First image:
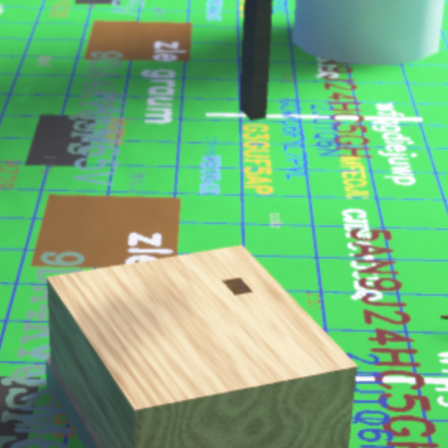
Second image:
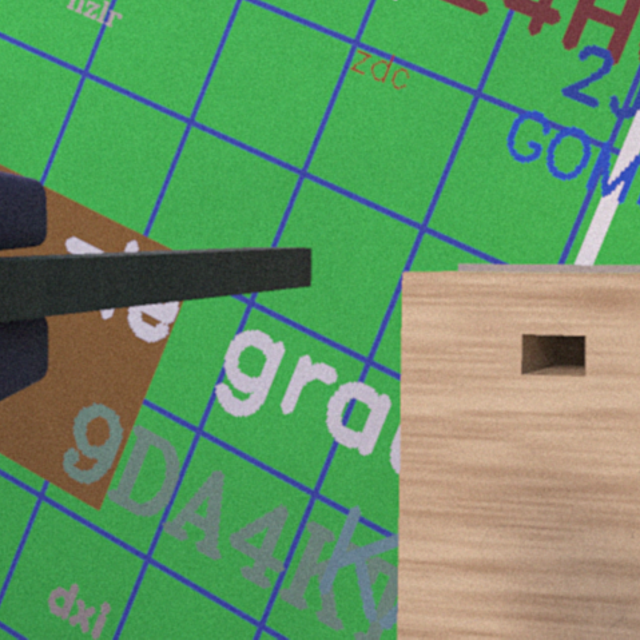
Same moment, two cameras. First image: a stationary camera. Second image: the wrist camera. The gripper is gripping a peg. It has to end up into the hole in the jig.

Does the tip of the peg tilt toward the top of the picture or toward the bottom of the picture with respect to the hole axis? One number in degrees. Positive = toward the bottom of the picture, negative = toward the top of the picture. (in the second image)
-2
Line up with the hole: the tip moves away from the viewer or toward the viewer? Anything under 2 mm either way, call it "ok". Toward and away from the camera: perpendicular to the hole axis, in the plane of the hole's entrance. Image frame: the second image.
Toward
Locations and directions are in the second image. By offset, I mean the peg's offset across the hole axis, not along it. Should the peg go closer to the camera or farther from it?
Closer
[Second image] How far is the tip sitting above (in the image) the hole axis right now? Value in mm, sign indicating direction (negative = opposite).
13.8
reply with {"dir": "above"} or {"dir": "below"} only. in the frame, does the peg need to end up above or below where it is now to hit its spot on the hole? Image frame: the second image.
{"dir": "below"}
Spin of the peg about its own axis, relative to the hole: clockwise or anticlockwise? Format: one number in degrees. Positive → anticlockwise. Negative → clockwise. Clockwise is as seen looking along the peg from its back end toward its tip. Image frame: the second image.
0
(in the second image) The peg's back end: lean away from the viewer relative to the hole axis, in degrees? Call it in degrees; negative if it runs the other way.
-3
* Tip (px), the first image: x=252, y=113
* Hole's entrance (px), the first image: x=237, y=286
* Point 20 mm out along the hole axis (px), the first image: x=240, y=216
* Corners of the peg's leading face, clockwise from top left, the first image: x=239, y=108, x=254, y=106, x=266, y=118, x=251, y=120
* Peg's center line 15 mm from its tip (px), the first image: x=255, y=58
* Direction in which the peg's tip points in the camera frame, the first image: [-0.01, 0.80, 0.60]
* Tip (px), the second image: x=279, y=266
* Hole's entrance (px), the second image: x=553, y=355
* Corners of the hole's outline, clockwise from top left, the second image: x=521, y=334, x=585, y=335, x=585, y=376, x=521, y=374
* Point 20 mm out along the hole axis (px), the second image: x=506, y=366
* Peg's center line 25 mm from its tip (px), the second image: x=168, y=275
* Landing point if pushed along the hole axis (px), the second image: x=409, y=266
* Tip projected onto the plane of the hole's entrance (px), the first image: x=246, y=246
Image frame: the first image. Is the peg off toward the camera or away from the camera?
away from the camera
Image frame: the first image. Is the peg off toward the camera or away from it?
away
